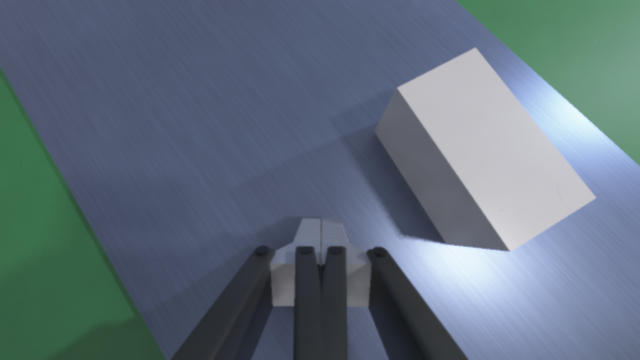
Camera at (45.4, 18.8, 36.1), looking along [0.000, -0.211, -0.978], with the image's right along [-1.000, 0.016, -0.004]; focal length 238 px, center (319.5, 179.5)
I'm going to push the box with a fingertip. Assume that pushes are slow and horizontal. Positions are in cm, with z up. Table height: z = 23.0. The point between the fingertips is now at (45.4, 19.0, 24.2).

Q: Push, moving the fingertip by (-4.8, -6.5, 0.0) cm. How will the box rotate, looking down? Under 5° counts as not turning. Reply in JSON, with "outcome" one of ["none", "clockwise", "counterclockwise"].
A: {"outcome": "clockwise"}

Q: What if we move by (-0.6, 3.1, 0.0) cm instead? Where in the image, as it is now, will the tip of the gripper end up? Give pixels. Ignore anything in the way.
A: (335, 303)

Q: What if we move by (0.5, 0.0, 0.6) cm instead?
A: (310, 234)

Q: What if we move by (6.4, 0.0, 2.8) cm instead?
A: (150, 238)
